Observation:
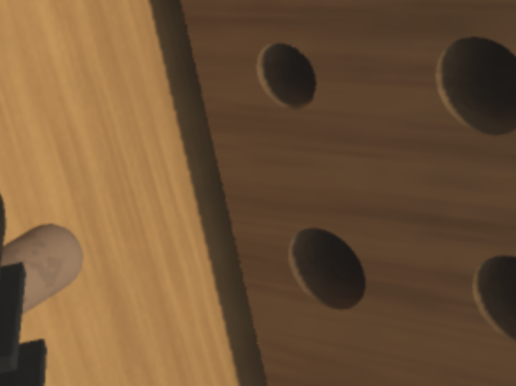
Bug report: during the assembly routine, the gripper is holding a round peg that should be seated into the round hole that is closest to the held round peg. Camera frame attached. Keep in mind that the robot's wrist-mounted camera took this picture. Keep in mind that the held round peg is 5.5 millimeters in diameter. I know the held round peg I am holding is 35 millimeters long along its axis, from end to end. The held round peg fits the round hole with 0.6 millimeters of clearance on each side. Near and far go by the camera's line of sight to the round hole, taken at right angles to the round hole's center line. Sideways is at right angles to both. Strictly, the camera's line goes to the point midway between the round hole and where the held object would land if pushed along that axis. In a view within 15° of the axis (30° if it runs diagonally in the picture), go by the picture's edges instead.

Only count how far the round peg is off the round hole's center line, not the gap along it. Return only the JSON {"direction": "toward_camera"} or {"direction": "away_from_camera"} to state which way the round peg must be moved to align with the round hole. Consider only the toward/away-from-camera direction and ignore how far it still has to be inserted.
{"direction": "away_from_camera"}
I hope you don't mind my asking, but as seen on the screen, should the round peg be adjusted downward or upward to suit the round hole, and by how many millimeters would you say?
Upward, 2 mm
